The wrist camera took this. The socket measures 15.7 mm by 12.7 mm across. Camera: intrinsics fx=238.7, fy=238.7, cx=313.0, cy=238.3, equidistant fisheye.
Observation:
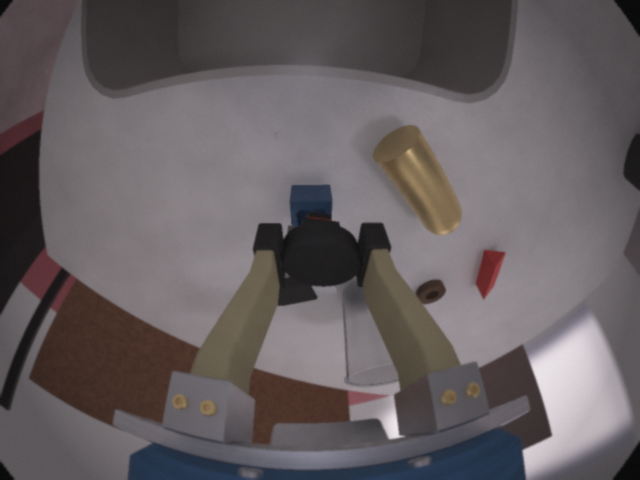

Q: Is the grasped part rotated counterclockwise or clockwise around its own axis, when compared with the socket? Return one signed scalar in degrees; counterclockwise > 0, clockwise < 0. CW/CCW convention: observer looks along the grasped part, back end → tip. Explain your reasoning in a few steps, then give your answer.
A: Across its tip, its midline runs from (306, 217) to (330, 220)
Matched to the socket, that would run from (306, 219) to (331, 219)
So it's rolled about 9° clockwise
So: -9
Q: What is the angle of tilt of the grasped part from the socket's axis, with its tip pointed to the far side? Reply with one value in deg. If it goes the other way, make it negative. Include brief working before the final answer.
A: Tip at (318, 219)
30 mm back along its center line: (321, 254)
If it were straight, that would be at (320, 259)
The difference has a component of 4.9 px to the near side
At about 1.62 px/mm, that's 4.9 / 1.62 = 3.0 mm
Its back end leans asin(3.0 / 30) = 6° that way, so its tip points to the far side
So: 6
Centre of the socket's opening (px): (311, 218)
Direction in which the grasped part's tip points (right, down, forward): [-0.02, -0.57, 0.82]
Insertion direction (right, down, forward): [-0.02, -0.65, 0.76]
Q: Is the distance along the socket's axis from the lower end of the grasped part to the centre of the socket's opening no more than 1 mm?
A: Yes
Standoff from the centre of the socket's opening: 0.6 mm
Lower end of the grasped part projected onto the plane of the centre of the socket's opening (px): (318, 218)
